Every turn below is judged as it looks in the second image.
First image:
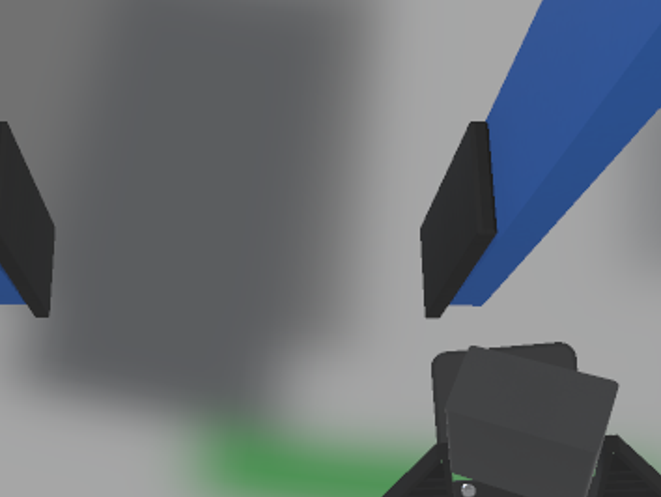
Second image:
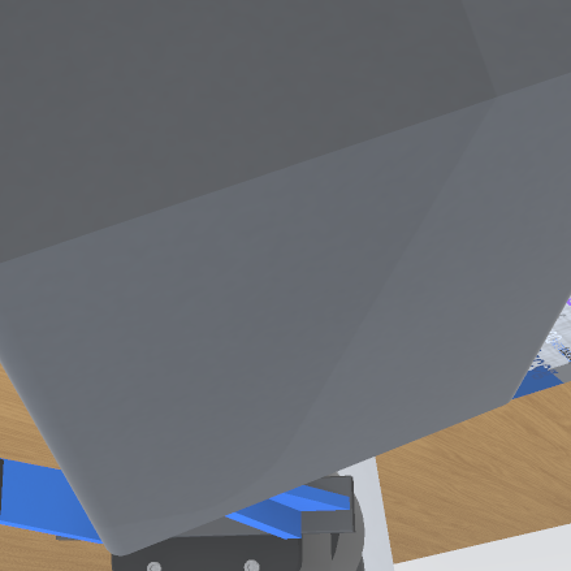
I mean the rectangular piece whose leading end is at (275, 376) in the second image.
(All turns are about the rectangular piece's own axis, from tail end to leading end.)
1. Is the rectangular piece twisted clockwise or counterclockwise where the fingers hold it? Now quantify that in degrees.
Counterclockwise, 22°
